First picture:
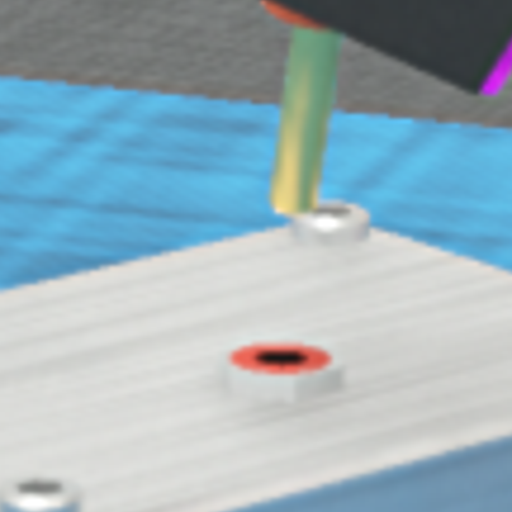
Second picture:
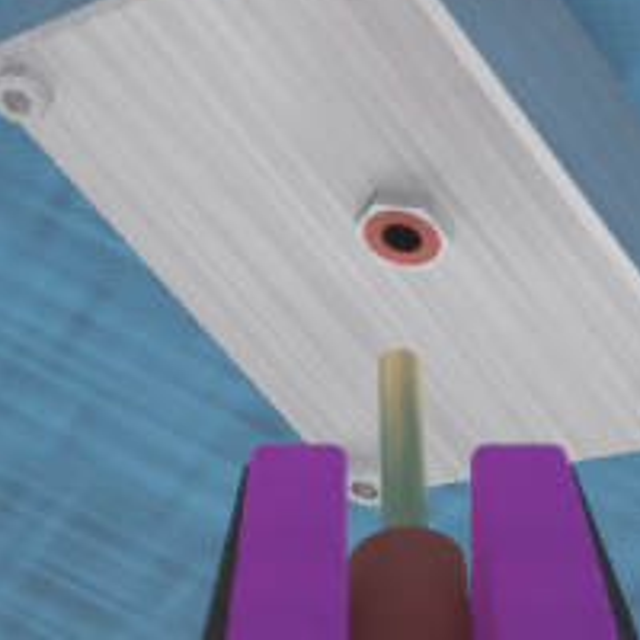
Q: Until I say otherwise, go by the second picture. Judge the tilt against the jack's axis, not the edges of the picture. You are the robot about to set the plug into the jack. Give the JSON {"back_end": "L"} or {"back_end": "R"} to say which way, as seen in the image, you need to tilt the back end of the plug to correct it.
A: {"back_end": "L"}

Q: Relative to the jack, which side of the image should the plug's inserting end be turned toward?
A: Right

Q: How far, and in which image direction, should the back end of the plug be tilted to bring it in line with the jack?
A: 11.5° to the left

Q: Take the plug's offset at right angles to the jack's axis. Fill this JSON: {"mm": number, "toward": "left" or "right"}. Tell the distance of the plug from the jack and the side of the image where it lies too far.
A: {"mm": 2, "toward": "right"}

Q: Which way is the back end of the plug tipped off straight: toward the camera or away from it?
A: The back end is tipped toward the camera.

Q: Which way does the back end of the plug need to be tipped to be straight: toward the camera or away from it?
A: The back end needs to be tipped away from the camera.

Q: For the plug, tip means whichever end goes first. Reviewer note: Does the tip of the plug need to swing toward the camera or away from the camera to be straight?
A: The tip needs to swing 5.6° toward the camera.
